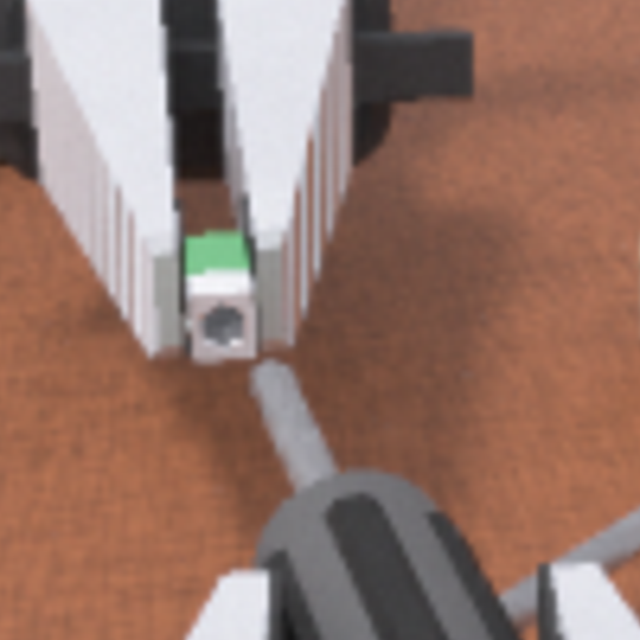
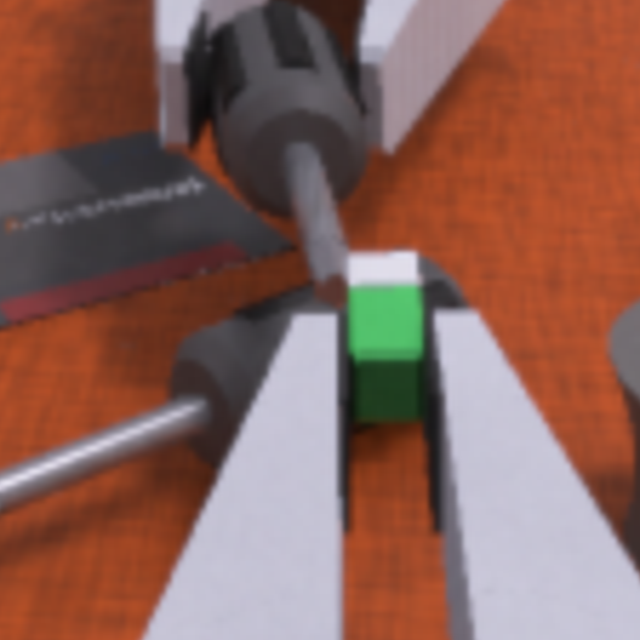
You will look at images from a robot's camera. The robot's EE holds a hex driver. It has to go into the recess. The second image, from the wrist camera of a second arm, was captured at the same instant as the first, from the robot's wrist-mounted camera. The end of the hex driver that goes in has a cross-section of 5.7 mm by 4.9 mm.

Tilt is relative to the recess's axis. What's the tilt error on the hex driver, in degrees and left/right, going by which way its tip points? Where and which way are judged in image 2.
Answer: 7° right
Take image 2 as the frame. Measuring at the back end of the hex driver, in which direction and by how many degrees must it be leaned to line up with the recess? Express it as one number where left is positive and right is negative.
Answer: -7°
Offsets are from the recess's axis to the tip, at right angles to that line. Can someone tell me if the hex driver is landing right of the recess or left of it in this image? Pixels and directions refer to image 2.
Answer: It's landing left of it.
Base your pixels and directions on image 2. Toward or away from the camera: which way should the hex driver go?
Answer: Toward the camera
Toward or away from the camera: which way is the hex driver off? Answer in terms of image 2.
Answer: Away from the camera
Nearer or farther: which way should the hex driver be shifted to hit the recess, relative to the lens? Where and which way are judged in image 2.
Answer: Nearer
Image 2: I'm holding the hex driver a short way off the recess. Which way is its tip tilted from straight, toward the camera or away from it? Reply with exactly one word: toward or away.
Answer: toward
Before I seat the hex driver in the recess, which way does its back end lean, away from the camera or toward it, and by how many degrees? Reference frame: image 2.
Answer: Away from the camera, by 2 degrees.
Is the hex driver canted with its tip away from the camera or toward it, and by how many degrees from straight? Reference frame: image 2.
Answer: Tip toward the camera, 2°
